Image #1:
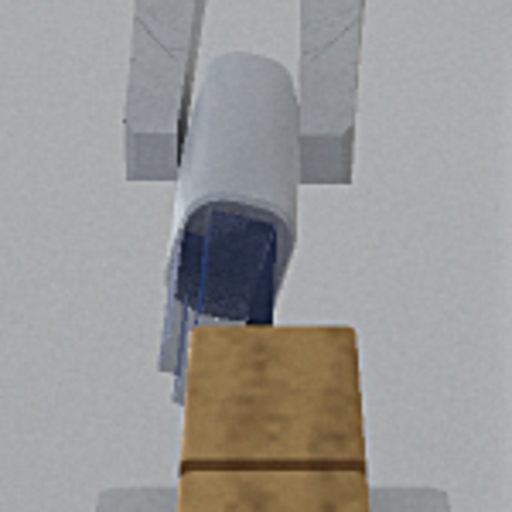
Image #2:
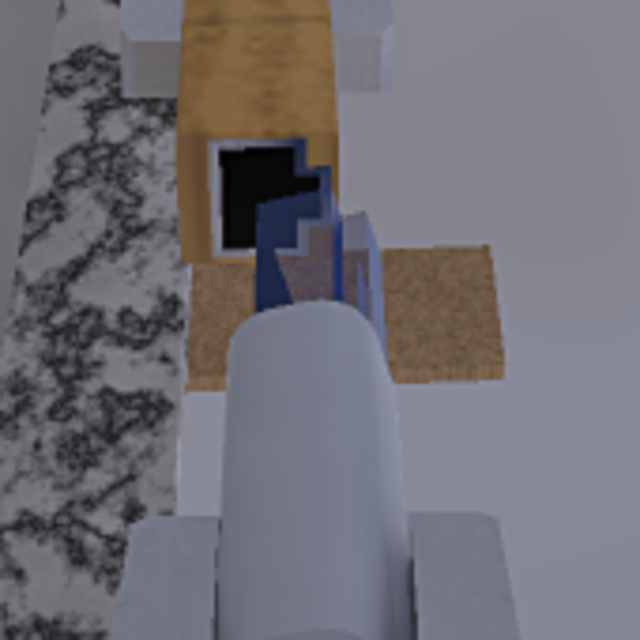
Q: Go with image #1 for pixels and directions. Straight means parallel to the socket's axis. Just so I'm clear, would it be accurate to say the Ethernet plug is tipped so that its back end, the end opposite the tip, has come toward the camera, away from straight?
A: Yes

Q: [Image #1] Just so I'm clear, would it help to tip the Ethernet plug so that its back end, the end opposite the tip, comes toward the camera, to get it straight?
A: No

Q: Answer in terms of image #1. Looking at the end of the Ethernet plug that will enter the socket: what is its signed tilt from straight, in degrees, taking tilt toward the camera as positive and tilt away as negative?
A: -2.2°

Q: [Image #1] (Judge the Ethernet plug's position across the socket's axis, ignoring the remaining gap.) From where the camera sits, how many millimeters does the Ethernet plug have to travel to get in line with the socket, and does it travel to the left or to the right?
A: 4.7 mm, to the right

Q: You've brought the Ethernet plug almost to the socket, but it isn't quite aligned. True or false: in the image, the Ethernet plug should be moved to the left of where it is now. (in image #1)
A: False

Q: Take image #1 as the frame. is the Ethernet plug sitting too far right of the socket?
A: no

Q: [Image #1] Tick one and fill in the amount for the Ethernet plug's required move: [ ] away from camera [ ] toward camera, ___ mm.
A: Toward camera, 1.0 mm

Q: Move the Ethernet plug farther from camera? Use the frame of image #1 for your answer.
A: No

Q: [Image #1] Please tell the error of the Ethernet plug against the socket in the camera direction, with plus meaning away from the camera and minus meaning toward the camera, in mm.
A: +1.0 mm
